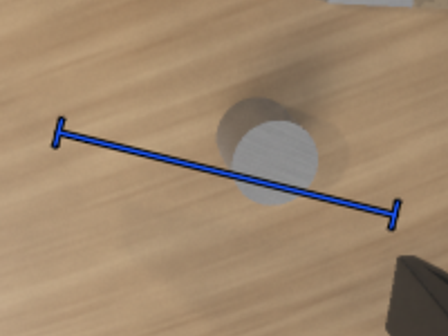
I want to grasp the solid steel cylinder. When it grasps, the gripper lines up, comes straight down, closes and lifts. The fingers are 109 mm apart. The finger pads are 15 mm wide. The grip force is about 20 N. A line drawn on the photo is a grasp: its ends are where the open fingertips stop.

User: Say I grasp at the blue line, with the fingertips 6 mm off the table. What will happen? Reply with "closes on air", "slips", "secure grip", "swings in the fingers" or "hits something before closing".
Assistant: secure grip
